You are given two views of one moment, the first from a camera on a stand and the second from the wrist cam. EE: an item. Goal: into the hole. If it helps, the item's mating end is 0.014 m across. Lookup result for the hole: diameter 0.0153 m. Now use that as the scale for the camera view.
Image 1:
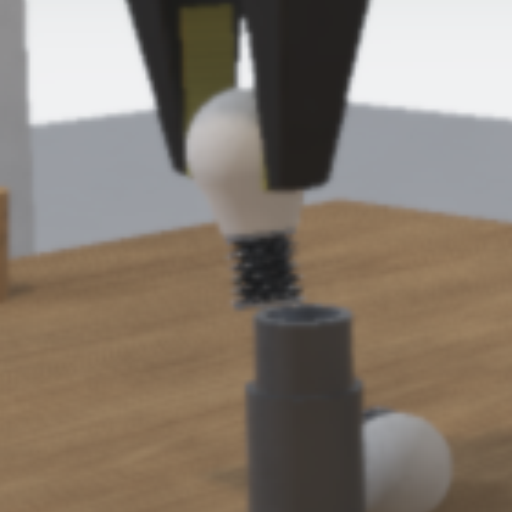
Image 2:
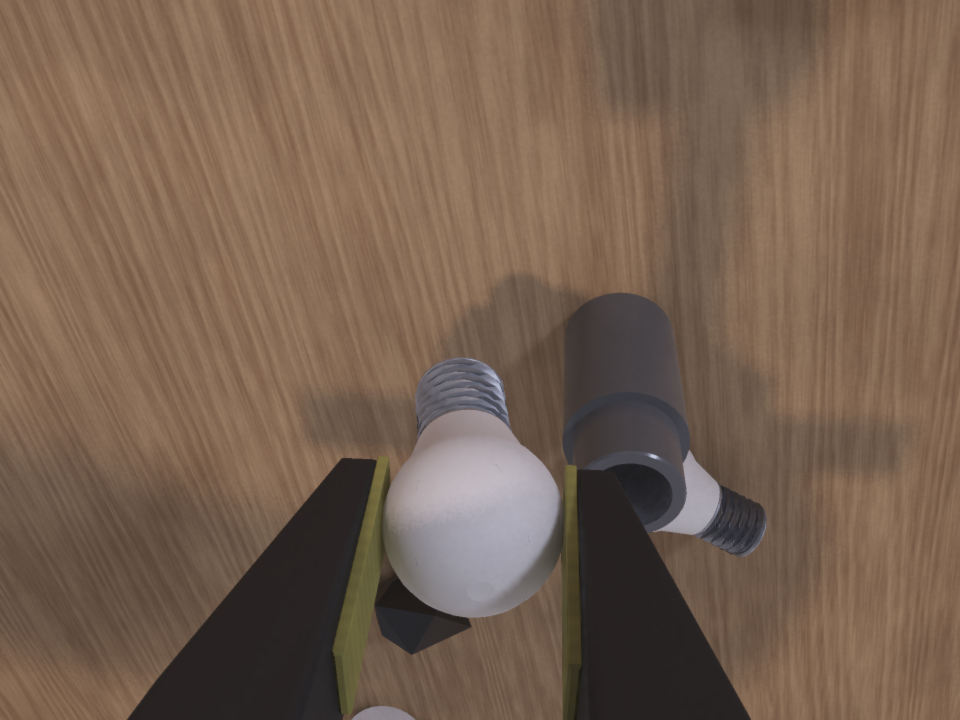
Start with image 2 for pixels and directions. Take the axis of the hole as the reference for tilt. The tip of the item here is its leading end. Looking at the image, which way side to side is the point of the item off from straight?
Left
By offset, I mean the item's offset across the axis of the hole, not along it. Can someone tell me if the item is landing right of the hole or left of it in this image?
It's landing left of it.
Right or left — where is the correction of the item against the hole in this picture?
Right
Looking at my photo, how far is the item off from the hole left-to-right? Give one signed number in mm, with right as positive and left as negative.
-28.8 mm
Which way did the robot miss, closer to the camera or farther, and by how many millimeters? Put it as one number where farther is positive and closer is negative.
-29.1 mm
